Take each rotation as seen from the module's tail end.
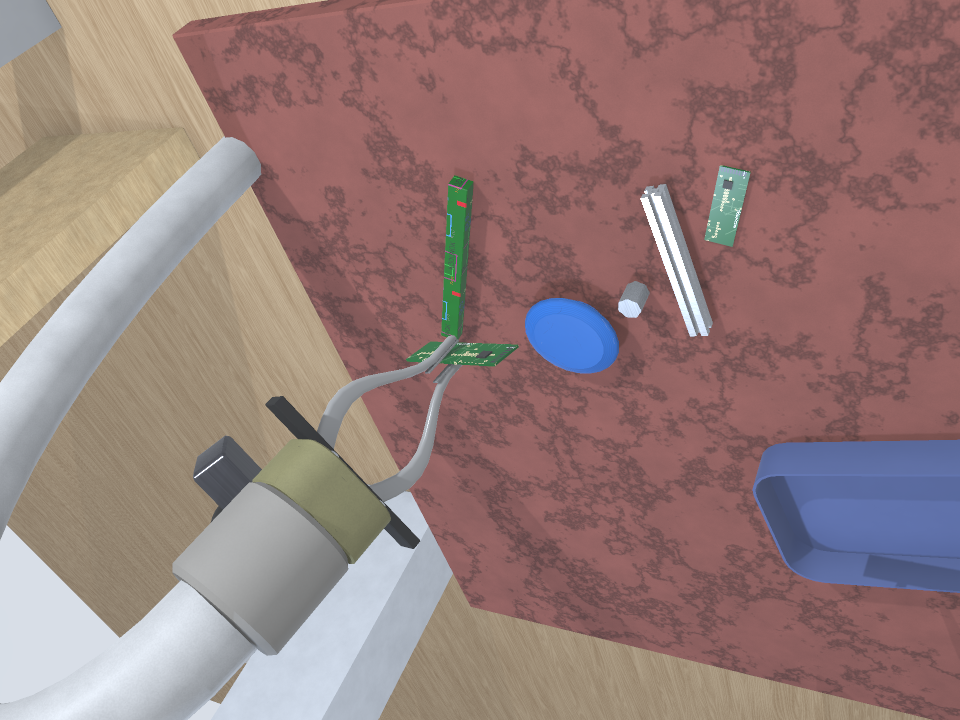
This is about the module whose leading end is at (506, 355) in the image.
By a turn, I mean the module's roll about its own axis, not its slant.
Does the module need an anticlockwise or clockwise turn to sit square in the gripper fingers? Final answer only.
Clockwise

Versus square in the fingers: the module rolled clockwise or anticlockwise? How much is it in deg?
Anticlockwise, 14°
